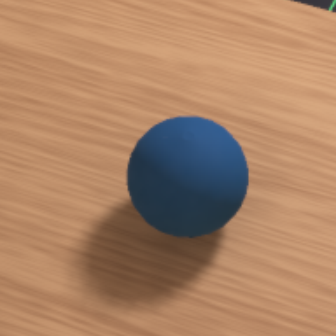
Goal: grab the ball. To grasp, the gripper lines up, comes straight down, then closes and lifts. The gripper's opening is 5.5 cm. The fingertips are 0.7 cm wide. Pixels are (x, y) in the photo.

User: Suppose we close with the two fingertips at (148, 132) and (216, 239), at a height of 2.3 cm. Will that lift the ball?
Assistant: Yes
